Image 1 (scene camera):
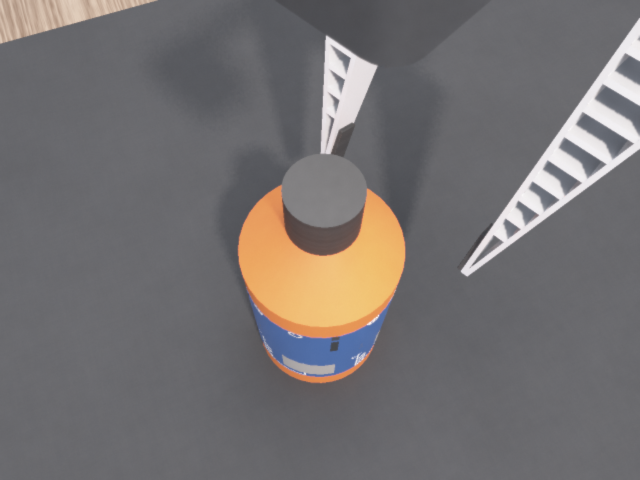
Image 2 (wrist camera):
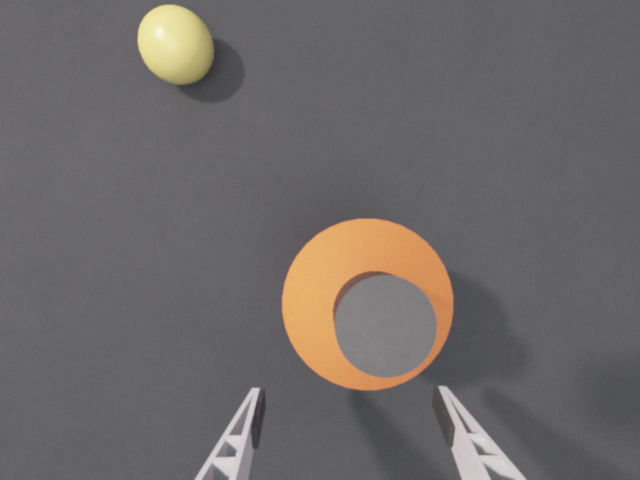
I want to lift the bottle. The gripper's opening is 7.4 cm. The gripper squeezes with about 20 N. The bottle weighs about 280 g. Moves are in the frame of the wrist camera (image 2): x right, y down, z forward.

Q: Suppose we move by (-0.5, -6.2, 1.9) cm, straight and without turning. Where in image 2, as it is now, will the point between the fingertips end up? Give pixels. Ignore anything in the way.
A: (336, 256)

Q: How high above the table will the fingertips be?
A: 6.1 cm

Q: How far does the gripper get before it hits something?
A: About 2.6 cm

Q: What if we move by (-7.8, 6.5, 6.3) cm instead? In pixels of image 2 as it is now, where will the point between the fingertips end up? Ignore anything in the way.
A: (213, 461)

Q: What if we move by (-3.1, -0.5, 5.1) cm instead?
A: (288, 352)
